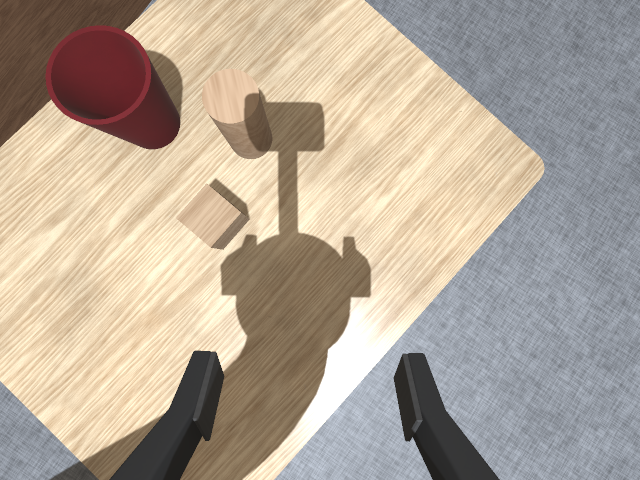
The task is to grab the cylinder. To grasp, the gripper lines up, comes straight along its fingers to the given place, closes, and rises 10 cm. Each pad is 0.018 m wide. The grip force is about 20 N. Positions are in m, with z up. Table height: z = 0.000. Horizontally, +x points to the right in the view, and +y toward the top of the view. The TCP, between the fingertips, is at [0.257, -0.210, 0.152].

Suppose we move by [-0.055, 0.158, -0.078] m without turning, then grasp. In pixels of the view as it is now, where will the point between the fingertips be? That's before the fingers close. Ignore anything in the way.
[227, 82]

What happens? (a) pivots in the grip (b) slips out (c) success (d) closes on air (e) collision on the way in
c
